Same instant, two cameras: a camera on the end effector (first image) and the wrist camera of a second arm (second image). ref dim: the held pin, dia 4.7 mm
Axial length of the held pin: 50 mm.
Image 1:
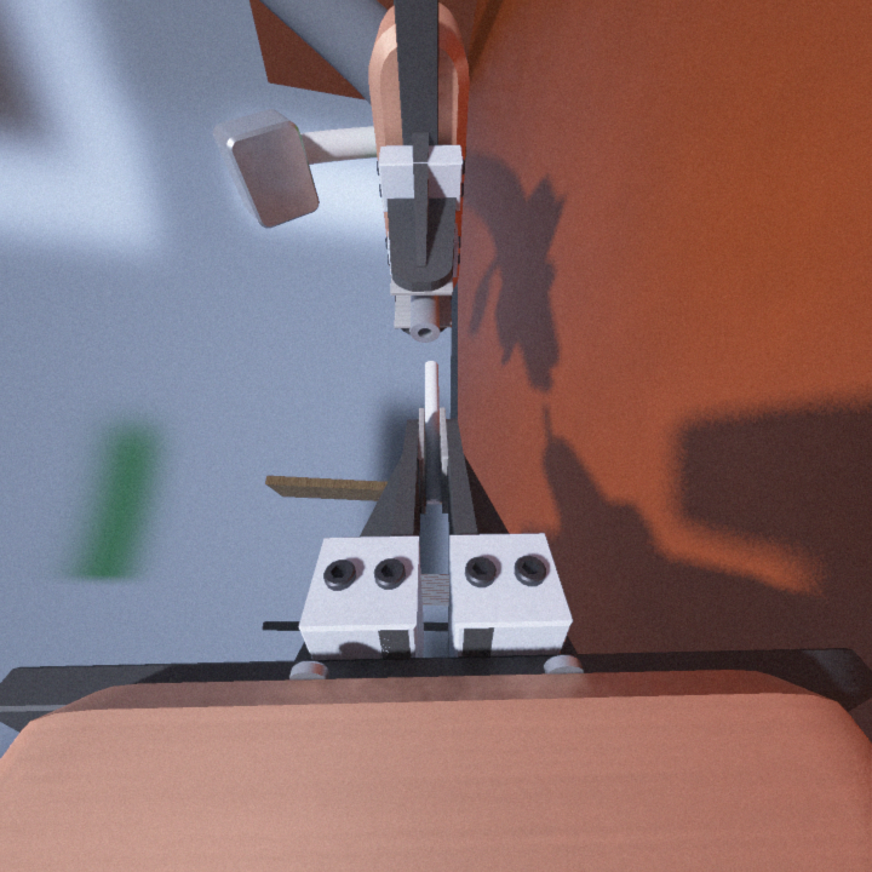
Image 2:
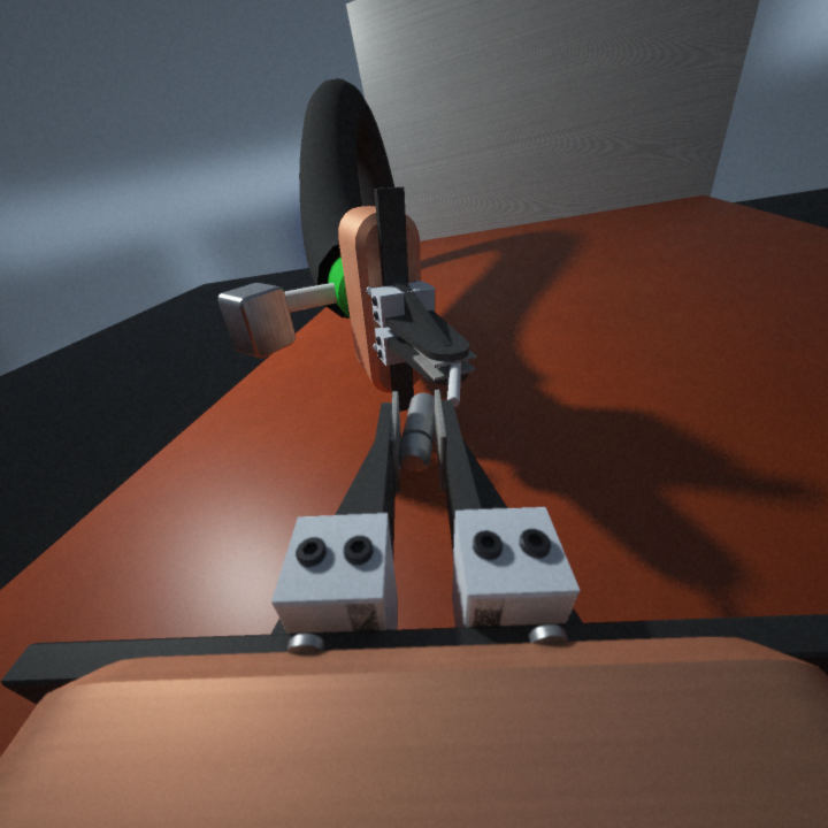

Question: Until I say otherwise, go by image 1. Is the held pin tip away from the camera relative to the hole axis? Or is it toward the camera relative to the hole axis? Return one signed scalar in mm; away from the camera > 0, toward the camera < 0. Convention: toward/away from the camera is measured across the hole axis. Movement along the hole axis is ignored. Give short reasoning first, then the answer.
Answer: Image 1: tip at x=431, y=364, hole at x=425, y=333
Image 2: tip at x=453, y=402, hole at x=424, y=404
Let g be the gap along the axis, d the offset away from image 1's camera, and s the offset to the right in image 1
s ≈ 2.1 mm
In image 1 it looks 10.7 mm out along the axis: 0.76 g + 0.65 d - 0.01 s = 10.7
In image 2 it looks 10.5 mm across the axis (right is positive): 0.98 d + 0.19 s = 10.5
Solving: g = 5.3 mm, d = 10.3 mm
So: +10.3

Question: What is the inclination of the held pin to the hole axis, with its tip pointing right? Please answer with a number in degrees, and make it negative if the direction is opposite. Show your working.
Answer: Tip at x=431, y=364
50 mm back along its center line: x=433, y=502
If it were straight, that would be at x=433, y=502
The difference has a component of 0.1 px left
At about 3.36 px/mm, that's 0.1 / 3.36 = 0.0 mm
Its tail end leans asin(0.0 / 50) = 0° that way
So: 0

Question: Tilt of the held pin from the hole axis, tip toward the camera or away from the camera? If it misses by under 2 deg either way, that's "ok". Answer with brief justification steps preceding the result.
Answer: Tip at x=431, y=364
50 mm back along its center line: x=433, y=502
If it were straight, that would be at x=433, y=502
The difference has a component of 0.3 px toward the camera
At about 0.89 px/mm, that's 0.3 / 0.89 = 0.3 mm
Its tail end leans asin(0.3 / 50) = 0° that way
So: ok
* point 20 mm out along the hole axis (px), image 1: x=425, y=383
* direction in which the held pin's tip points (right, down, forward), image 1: [-0.02, -0.90, 0.43]
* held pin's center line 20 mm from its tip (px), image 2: x=455, y=376
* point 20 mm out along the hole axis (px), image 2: x=429, y=378
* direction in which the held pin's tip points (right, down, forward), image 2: [-0.12, 0.57, -0.82]
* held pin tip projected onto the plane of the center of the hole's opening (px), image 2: x=452, y=410
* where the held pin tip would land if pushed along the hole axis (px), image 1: x=431, y=352

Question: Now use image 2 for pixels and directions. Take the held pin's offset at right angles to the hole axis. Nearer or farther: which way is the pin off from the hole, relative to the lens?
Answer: Farther

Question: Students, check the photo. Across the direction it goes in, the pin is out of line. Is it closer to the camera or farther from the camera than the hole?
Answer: Farther
